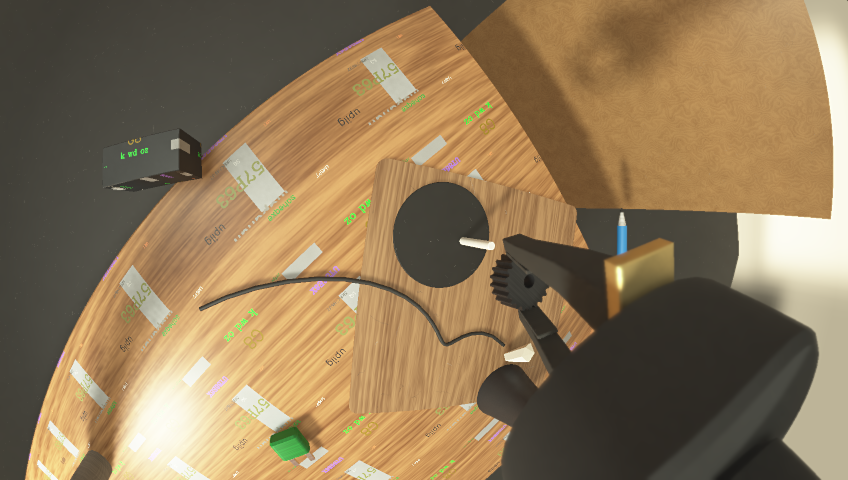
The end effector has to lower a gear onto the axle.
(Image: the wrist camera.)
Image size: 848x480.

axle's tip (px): (491, 245)
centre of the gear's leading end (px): (513, 278)
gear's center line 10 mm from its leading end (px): (522, 280)
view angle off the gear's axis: 38°
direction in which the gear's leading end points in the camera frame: [-0.35, -0.01, 0.94]
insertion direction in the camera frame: [-0.37, -0.09, 0.93]
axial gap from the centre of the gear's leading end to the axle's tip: 80.9 mm
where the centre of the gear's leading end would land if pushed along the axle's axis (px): (455, 260)
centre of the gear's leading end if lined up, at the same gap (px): (554, 256)

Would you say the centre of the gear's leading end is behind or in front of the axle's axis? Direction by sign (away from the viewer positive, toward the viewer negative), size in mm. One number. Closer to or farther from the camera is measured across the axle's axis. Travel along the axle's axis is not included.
-34.5

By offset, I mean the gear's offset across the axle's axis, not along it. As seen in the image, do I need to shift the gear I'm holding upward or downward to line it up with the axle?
upward

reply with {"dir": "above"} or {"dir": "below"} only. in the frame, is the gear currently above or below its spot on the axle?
{"dir": "below"}
